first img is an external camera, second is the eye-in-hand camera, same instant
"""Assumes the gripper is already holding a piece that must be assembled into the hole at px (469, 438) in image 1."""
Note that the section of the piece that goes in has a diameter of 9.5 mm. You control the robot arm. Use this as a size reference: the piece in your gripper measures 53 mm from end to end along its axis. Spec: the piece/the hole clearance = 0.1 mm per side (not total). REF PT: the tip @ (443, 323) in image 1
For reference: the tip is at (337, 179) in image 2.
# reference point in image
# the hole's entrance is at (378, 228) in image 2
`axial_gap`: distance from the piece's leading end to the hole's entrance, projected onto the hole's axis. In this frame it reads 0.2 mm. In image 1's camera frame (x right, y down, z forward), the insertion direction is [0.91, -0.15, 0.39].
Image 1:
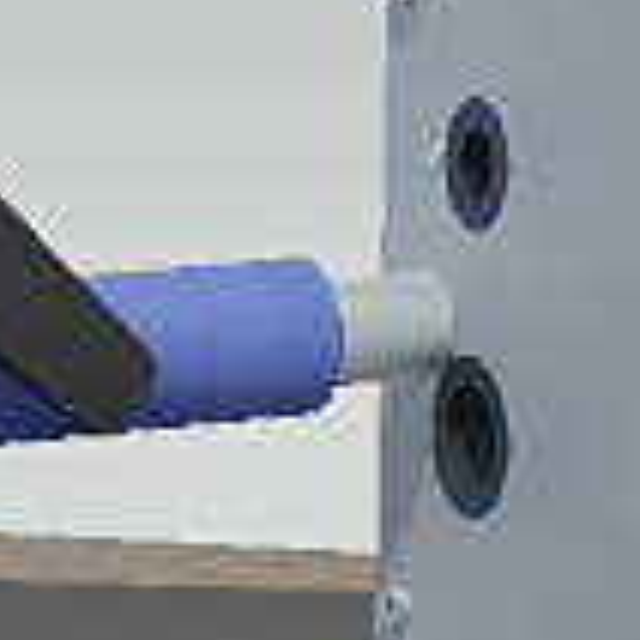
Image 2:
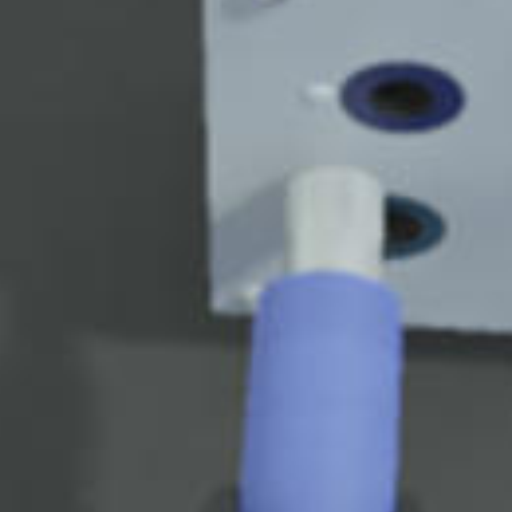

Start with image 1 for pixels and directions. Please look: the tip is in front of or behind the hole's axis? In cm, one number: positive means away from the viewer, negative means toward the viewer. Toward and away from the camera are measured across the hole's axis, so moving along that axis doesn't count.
0.35
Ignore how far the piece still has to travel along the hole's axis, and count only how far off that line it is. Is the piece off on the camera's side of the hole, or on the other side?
the other side
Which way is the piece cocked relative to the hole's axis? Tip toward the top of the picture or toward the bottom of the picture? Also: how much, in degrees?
Up, 1°
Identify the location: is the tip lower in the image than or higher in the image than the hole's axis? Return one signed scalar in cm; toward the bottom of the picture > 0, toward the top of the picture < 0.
-1.05
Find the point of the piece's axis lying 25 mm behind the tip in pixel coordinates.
(197, 345)
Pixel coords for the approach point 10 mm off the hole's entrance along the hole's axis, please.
(373, 445)
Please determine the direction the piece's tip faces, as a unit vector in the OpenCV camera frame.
[0.91, -0.17, 0.37]
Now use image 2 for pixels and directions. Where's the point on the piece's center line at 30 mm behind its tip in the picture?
(320, 458)
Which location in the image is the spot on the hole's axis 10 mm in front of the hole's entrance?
(375, 310)
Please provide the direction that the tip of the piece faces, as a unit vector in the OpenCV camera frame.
[0.03, -0.92, 0.39]
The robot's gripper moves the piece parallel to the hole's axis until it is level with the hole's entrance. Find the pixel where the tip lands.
(337, 177)
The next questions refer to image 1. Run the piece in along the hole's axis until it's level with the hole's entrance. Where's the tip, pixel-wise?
(445, 322)
